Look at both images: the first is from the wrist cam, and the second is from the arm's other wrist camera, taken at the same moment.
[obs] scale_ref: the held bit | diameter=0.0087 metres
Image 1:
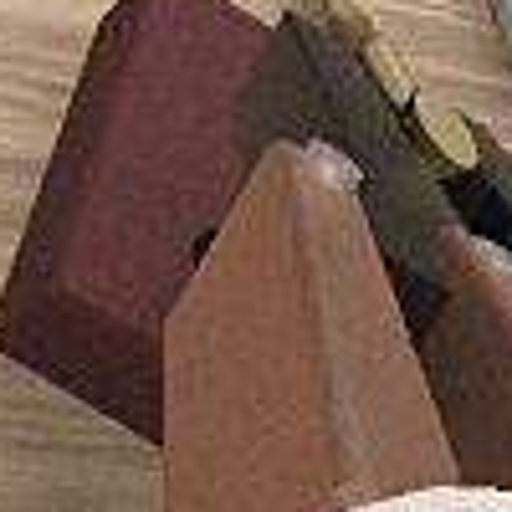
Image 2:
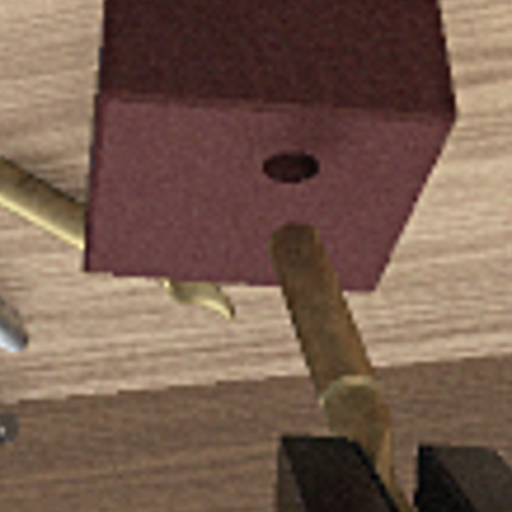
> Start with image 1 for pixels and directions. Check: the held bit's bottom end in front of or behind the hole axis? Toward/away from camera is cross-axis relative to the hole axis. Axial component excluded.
behind
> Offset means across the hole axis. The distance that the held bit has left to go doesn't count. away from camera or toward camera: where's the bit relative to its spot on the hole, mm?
away from camera, 4.4 mm
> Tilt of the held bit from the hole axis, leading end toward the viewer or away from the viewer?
away
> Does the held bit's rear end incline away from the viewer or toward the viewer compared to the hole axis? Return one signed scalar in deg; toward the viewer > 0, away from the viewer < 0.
21
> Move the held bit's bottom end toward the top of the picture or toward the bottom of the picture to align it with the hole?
down
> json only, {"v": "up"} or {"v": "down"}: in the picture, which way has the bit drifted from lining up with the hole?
{"v": "up"}
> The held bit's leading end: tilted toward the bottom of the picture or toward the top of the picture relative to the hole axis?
up
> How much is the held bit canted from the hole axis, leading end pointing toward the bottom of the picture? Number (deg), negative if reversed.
-4
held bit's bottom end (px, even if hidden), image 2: (292, 239)
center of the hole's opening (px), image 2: (291, 167)
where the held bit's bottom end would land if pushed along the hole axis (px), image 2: (289, 187)
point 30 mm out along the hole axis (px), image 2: (302, 345)
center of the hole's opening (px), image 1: (220, 262)
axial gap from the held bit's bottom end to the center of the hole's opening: 0.96 cm
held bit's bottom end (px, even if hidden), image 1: (256, 199)
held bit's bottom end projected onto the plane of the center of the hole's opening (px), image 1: (225, 222)
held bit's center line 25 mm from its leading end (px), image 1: (307, 180)
